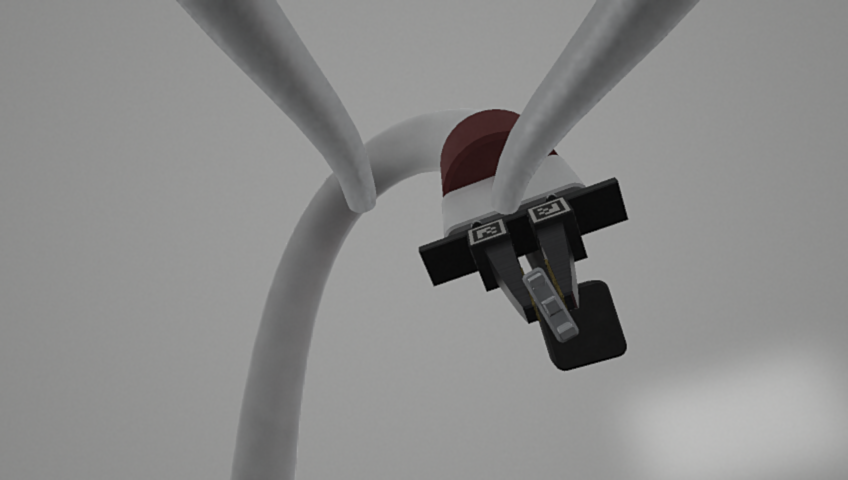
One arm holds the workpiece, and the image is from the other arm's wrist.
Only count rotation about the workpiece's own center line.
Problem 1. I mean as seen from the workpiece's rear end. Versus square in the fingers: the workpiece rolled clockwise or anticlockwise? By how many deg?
10.9° clockwise
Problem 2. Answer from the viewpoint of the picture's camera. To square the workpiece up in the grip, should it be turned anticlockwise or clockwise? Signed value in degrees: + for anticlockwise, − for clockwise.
-10.9
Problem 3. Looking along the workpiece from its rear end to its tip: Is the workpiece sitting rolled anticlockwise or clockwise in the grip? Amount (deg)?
10.9° clockwise
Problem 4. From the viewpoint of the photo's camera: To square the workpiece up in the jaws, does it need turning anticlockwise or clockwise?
clockwise
